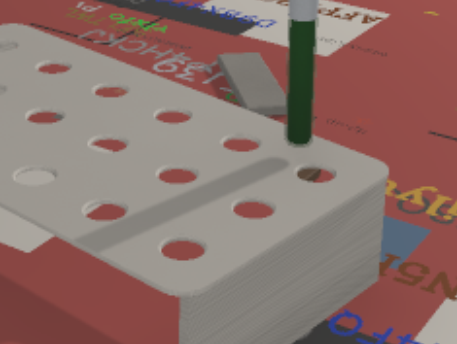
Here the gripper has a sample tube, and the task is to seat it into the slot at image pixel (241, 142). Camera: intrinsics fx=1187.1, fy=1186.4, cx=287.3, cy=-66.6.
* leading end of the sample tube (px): [298, 141]
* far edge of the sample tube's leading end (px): [298, 135]
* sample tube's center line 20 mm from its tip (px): [300, 84]
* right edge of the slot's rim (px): [259, 143]
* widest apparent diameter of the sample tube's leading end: 25 px
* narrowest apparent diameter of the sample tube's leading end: 13 px
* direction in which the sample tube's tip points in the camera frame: [-0.03, 0.94, 0.34]
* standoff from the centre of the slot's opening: 4 mm
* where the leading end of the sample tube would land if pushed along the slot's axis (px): [298, 153]
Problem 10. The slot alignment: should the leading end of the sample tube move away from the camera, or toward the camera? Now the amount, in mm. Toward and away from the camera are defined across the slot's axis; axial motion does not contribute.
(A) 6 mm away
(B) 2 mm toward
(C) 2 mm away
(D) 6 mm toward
A
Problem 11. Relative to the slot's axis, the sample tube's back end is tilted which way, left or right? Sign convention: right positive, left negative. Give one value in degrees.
-1
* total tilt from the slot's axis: 4°
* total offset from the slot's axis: 19 mm
